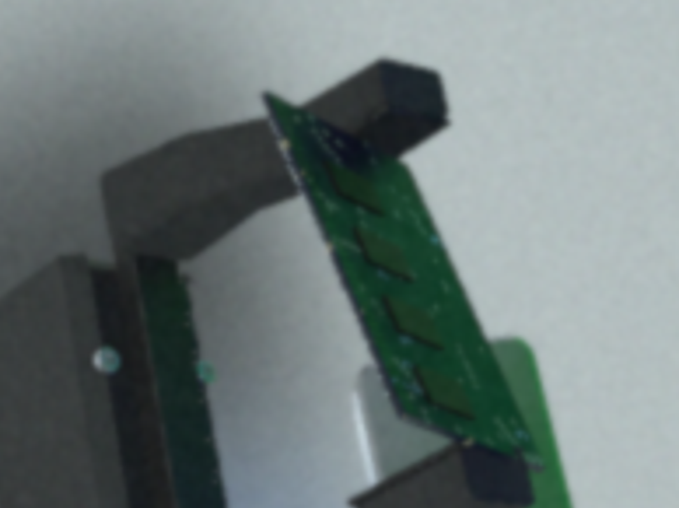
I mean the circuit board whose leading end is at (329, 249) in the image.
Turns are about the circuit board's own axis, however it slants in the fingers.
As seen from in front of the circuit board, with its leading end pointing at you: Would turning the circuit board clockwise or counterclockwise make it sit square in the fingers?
clockwise

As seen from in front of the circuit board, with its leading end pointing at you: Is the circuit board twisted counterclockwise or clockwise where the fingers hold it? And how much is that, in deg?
counterclockwise, 12°
